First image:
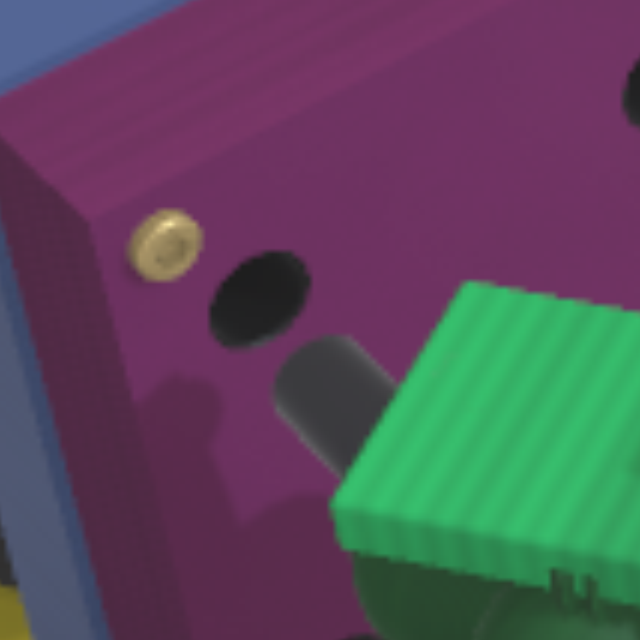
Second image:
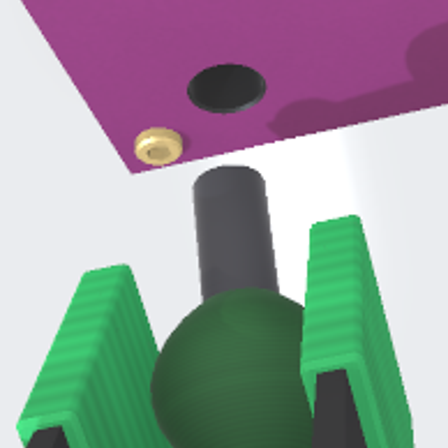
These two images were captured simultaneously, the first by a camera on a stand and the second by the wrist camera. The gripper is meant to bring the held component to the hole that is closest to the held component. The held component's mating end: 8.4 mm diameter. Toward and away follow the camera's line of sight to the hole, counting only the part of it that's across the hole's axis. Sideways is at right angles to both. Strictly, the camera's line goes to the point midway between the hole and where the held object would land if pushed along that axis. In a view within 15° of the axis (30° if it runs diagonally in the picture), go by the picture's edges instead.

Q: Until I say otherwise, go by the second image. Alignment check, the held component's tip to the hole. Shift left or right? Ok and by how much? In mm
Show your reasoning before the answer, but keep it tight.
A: Tip at (228,184), hole at (226,89)
Gap along the axis ≈ 12.1 mm
Pushed straight in, it lands at (221,101)
Its miss has a component of 6.0 px left
Scale that way ≈ 8.34 px/mm
Offset = 6.0 / 8.34 = 0.7 mm
So: 0.7 mm right
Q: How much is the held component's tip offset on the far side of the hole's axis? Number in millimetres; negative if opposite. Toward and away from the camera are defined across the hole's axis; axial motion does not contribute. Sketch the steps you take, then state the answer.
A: The second image: tip at (228,184), hole at (226,89)
The first image: tip at (316,377), hole at (259,300)
Let g be the gap along the axis, d the offset away from the second image's camera, and s the offset to the right in the second image
s ≈ -0.7 mm
In the second image it looks 10.9 mm out along the axis: 0.78 g + 0.63 d = 10.9
In the first image it looks 7.5 mm out along the axis: 0.73 g - 0.42 d + 0.54 s = 7.5
Solving: g = 12.1 mm, d = 2.3 mm
So: 2.3
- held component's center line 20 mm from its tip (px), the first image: (447,514)
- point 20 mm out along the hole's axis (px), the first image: (394,427)
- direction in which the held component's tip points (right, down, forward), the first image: [-0.64, -0.54, 0.55]
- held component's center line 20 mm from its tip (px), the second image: (245,342)
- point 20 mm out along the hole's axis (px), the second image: (239,231)
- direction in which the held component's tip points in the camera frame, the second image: [-0.14, -0.81, 0.57]
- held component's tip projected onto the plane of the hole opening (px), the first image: (235,301)
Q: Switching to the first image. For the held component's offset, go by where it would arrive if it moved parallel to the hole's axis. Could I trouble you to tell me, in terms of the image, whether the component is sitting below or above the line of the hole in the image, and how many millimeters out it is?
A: Below, 1.4 mm
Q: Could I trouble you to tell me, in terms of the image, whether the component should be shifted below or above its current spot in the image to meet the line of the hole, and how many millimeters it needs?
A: Above, 1.4 mm
